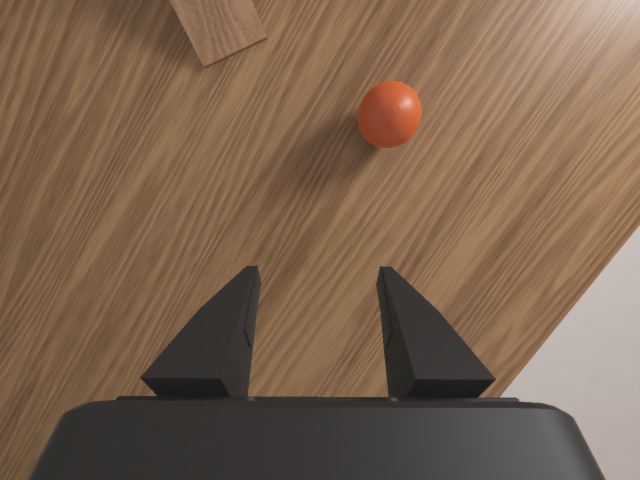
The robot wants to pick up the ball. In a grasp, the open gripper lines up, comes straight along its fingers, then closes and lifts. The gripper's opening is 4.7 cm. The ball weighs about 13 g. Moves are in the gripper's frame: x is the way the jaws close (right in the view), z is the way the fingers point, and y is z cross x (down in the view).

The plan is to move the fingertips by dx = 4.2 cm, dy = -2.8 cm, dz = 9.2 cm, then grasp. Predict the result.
It's held firmly, and lifts cleanly.
